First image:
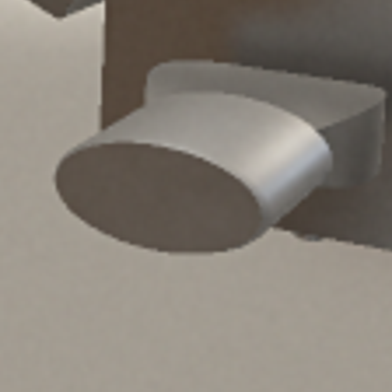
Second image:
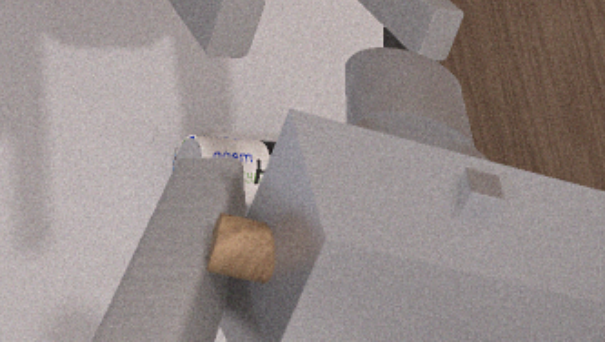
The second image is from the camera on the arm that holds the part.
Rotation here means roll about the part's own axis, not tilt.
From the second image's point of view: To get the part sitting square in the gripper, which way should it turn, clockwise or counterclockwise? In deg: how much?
counterclockwise, 22°

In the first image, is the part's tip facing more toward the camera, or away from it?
toward

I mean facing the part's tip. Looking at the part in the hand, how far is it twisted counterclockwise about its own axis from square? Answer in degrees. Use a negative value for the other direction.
22
